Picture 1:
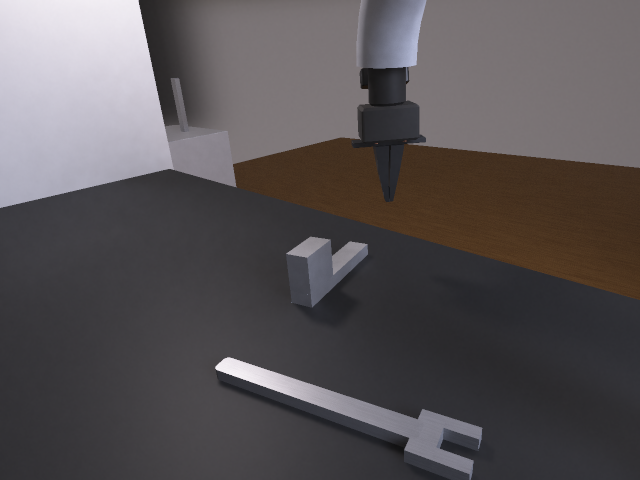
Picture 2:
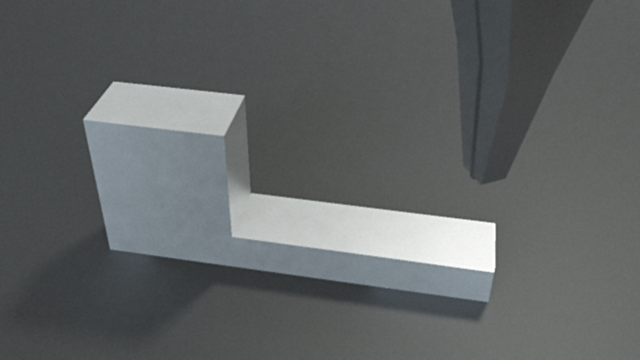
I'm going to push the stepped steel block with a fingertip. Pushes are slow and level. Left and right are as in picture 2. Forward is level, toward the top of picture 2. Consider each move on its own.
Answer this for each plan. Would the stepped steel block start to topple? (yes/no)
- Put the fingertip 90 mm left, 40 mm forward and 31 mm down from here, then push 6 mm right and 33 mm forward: yes
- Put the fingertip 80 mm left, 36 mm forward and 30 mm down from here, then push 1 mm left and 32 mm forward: yes
